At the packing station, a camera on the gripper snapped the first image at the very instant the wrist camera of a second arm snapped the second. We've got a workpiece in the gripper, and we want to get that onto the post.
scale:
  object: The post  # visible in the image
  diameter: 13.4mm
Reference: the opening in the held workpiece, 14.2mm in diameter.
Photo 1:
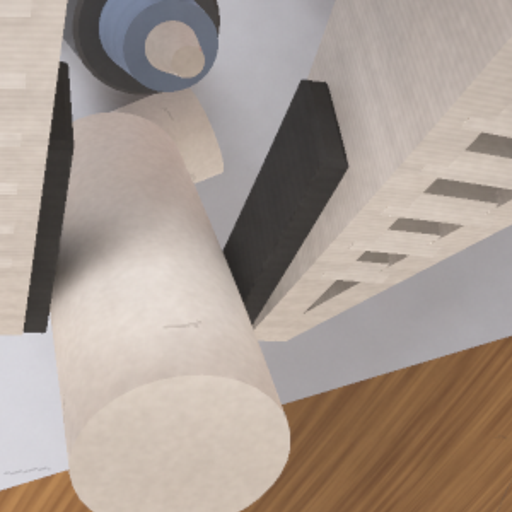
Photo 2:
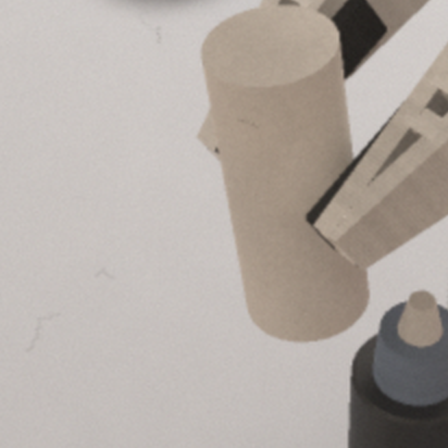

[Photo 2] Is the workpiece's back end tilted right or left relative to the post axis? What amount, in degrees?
left, 6.9°
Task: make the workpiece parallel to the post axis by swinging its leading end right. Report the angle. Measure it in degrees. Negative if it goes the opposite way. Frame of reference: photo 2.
-6.9
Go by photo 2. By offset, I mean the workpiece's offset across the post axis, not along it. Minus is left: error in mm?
-17 mm
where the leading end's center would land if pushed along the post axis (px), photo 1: x=105, y=172
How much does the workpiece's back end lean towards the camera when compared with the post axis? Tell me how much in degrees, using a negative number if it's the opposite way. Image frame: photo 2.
-1.9
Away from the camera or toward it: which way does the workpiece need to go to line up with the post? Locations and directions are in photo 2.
away
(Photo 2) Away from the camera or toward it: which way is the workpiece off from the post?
toward
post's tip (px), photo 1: x=188, y=61
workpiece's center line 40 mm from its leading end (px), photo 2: x=275, y=80
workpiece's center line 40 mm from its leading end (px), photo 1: x=169, y=410
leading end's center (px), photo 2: x=308, y=298
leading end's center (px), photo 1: x=109, y=179
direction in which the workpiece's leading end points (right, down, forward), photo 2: [0.14, 0.78, 0.62]
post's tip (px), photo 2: x=422, y=300
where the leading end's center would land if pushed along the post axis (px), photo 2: x=308, y=308
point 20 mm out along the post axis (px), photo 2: x=430, y=201
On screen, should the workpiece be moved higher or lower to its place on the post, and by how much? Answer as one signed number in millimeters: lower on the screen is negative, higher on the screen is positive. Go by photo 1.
+14 mm
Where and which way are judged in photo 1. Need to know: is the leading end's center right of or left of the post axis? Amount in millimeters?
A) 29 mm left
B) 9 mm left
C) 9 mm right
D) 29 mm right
B
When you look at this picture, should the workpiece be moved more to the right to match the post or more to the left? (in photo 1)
right
